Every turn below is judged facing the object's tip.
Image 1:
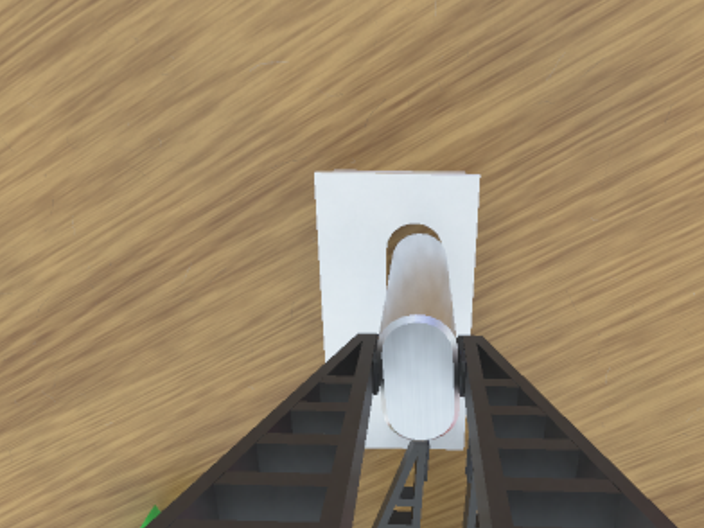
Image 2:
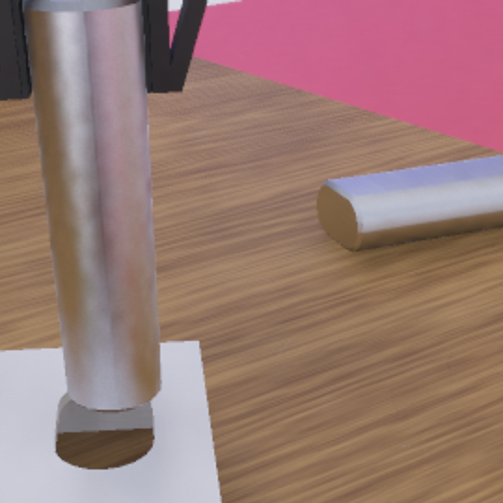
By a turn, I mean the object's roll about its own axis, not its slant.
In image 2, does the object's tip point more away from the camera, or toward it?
Away
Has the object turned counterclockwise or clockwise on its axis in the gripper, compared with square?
Clockwise
